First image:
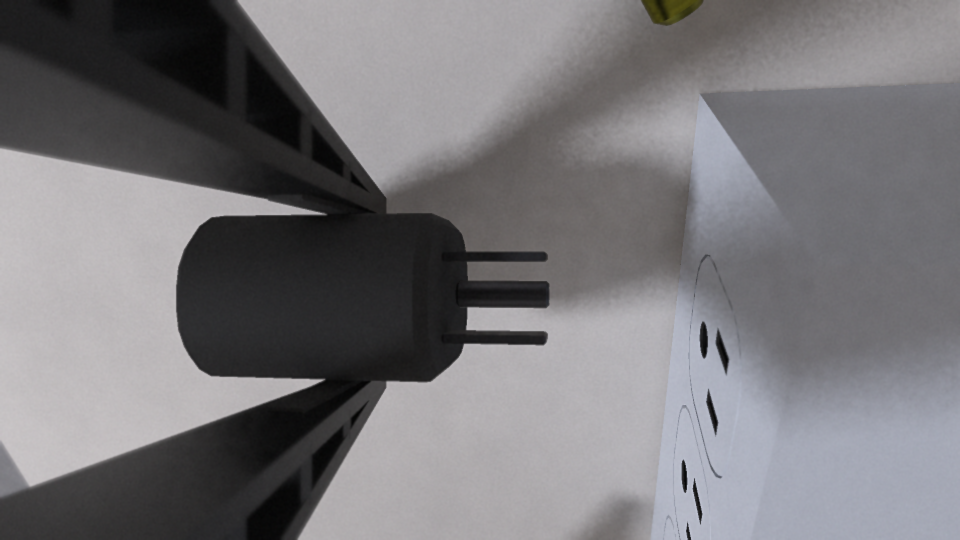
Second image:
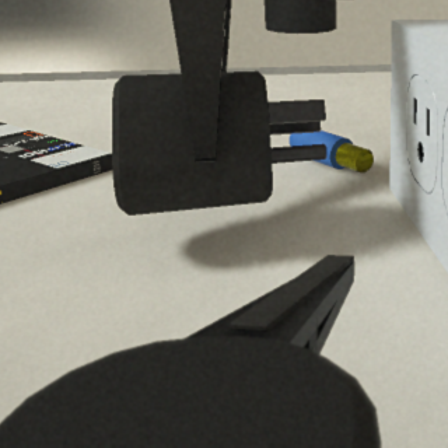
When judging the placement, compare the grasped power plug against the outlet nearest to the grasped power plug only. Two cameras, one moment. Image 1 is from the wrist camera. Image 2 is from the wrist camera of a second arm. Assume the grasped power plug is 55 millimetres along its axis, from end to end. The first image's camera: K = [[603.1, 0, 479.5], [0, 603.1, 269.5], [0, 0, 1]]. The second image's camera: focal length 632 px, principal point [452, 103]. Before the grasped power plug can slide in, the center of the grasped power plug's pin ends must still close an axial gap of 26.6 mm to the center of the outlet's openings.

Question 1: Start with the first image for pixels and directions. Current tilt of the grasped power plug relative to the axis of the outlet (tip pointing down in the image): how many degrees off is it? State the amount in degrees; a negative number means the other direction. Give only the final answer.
0
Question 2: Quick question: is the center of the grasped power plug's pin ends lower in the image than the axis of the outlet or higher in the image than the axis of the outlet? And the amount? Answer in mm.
Higher, 10.4 mm
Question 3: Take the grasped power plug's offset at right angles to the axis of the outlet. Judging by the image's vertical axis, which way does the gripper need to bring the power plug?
Down
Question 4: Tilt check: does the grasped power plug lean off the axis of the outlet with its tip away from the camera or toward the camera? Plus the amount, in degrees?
0°
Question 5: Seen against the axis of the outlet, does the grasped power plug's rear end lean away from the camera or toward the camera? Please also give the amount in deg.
0°
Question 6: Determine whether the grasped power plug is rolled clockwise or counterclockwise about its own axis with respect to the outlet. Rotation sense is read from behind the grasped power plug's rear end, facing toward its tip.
Counterclockwise
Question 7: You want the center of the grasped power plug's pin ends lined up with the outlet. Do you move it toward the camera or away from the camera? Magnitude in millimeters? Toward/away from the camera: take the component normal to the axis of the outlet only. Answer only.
Away, 6.0 mm
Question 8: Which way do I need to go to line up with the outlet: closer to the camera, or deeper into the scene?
Deeper into the scene.
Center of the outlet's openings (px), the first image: [710, 361]
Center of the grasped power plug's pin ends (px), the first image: [548, 296]
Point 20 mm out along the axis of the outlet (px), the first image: [588, 359]
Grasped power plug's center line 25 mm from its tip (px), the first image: [400, 295]
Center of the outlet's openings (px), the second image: [421, 133]
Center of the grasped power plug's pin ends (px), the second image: [324, 132]
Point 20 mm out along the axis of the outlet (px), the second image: [354, 137]
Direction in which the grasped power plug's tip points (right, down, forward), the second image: [0.94, -0.05, 0.34]
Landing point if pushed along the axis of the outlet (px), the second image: [409, 126]
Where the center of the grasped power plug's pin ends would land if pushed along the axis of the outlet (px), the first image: [717, 297]
